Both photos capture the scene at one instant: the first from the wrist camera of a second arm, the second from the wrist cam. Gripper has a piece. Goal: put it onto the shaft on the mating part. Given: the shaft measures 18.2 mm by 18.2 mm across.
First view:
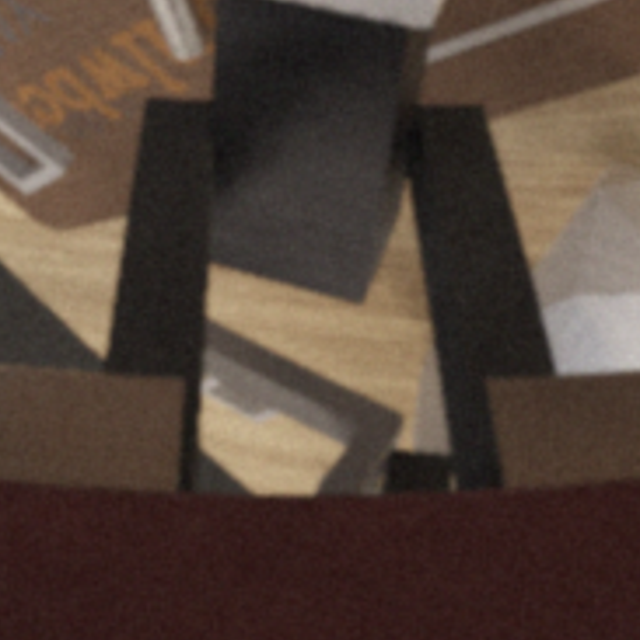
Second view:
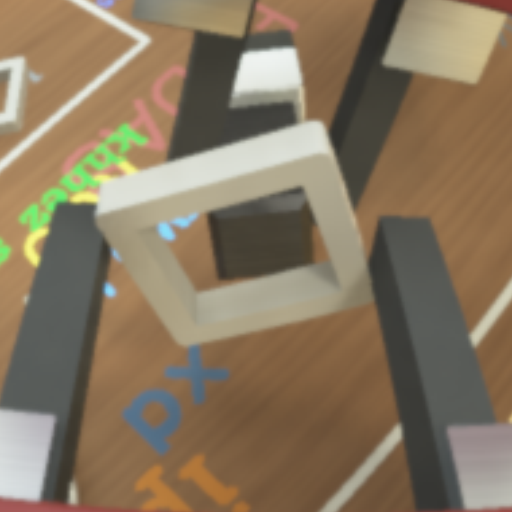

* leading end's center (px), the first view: (227, 450)
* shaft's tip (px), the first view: (306, 248)
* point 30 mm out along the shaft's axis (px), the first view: (285, 411)
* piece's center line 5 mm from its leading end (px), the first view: (228, 471)
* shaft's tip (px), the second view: (262, 245)
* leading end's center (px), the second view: (243, 229)
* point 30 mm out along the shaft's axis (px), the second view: (270, 376)
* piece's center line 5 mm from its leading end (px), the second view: (244, 255)
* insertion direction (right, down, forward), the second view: [0.06, -0.52, 0.85]
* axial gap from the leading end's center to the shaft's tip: 0.018 m
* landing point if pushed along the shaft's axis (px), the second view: (240, 160)
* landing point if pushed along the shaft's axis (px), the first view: (234, 347)
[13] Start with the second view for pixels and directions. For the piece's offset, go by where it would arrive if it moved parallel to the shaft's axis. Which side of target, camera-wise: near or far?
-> Near.
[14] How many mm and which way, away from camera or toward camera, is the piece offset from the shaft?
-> 18 mm toward the camera.
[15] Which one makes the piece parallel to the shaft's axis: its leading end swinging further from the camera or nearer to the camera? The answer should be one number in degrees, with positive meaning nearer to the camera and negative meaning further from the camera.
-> -8
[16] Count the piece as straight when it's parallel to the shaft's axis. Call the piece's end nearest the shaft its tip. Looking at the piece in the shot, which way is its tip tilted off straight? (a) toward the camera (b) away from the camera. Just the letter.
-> a
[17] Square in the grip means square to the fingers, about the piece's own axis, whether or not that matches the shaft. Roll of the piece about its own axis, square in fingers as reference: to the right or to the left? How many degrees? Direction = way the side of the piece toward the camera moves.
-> 23 deg left
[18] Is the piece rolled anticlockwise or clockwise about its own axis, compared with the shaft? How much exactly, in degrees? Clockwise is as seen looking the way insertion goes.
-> 12 deg anticlockwise
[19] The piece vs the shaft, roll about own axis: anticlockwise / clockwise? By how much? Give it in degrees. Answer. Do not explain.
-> 12 deg anticlockwise
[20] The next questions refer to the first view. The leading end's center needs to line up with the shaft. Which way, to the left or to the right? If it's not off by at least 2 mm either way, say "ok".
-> right
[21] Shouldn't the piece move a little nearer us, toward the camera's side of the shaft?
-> No
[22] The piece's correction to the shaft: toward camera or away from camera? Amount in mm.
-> Away from camera, 17 mm.
